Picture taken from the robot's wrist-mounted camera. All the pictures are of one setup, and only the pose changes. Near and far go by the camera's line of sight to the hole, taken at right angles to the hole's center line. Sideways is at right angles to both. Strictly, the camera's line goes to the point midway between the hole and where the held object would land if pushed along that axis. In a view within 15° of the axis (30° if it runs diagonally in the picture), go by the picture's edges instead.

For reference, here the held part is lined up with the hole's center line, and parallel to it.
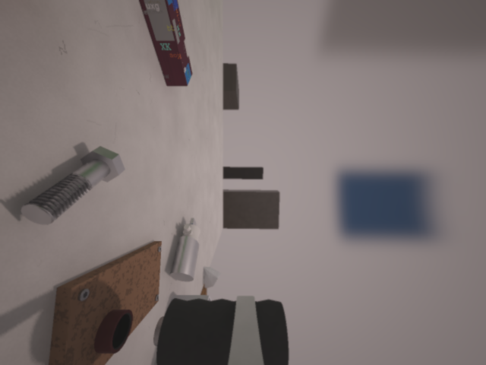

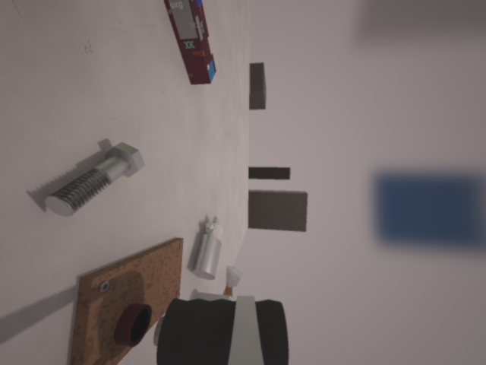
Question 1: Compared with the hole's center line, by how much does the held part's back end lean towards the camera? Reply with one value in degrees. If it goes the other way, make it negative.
-6

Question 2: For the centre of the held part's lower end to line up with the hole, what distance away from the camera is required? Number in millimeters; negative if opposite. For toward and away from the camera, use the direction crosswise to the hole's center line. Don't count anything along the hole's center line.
-2

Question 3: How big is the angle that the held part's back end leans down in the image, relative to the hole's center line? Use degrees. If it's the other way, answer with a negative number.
-6
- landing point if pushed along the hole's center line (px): (141, 328)

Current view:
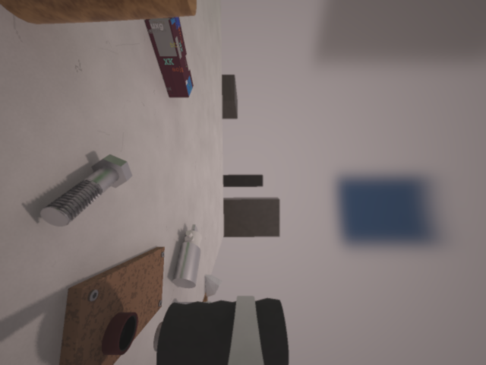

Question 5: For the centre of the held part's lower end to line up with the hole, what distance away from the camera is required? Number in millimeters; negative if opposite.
2

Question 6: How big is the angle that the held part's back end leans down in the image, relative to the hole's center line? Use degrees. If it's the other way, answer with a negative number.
-2
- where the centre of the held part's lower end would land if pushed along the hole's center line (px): (125, 336)

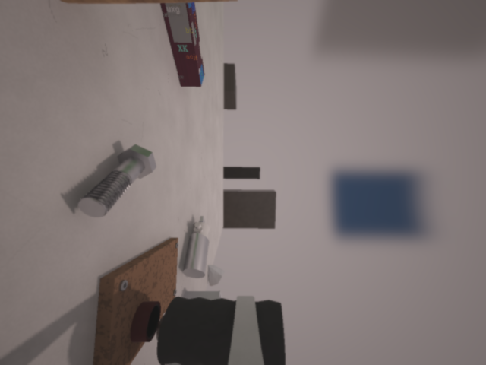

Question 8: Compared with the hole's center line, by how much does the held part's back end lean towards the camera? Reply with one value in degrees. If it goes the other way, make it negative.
7

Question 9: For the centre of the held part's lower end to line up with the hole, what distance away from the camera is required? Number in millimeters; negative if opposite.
-2

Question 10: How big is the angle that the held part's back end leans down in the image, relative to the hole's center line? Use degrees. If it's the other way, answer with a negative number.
3
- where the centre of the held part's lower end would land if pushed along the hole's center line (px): (153, 327)

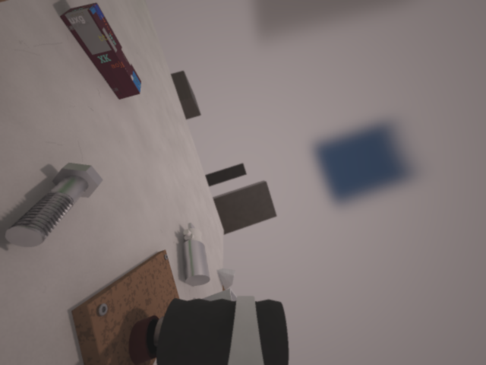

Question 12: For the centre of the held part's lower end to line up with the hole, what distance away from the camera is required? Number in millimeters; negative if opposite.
-1

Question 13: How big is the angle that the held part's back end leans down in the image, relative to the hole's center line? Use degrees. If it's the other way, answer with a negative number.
18
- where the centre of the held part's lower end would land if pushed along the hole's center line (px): (154, 332)

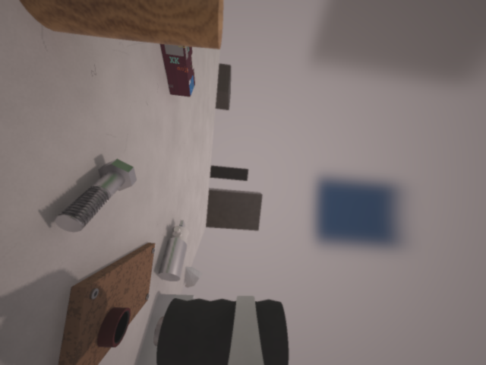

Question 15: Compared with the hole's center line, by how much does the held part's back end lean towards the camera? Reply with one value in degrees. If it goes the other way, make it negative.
7

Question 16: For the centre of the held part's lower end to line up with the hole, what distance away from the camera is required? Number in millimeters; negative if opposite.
14

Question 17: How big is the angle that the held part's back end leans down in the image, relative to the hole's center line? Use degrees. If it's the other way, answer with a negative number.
0
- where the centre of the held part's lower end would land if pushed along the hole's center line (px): (111, 329)

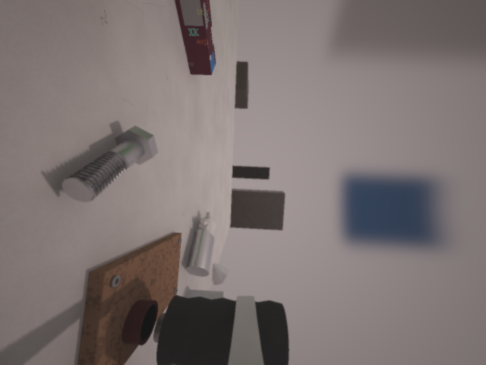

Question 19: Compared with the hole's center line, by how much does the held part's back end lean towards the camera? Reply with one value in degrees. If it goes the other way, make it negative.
-2

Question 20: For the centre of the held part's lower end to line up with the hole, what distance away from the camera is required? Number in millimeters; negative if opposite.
-8

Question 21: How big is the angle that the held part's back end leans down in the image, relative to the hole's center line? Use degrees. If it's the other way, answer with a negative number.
-1
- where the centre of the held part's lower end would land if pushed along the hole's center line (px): (153, 326)

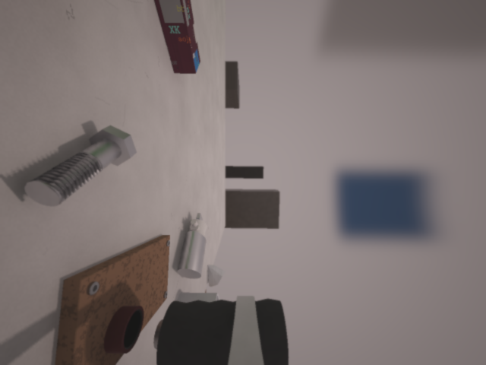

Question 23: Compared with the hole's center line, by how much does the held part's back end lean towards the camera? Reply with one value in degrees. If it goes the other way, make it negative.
2

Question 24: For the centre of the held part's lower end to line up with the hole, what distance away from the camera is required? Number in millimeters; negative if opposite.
-13

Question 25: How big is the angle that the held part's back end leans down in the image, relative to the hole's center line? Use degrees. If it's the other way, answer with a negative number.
-1
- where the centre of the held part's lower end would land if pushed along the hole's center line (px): (143, 333)
